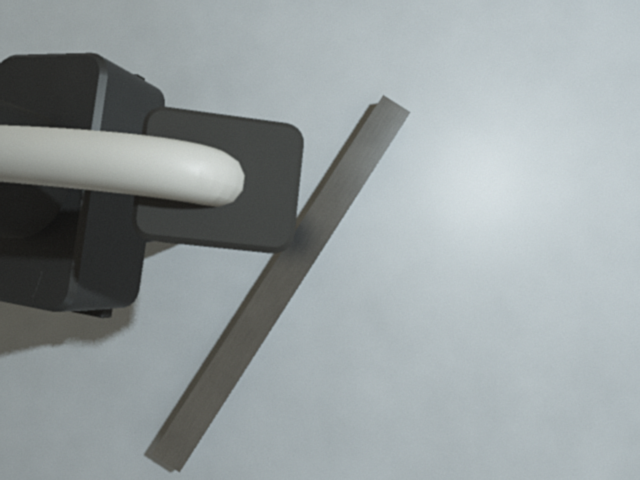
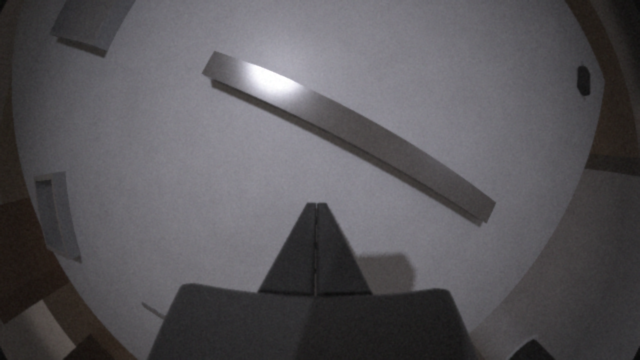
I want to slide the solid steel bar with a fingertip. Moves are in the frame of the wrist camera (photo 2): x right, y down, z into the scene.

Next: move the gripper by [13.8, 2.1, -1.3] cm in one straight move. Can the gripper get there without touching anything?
Yes

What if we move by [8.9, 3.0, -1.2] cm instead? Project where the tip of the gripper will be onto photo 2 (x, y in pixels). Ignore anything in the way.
[446, 249]
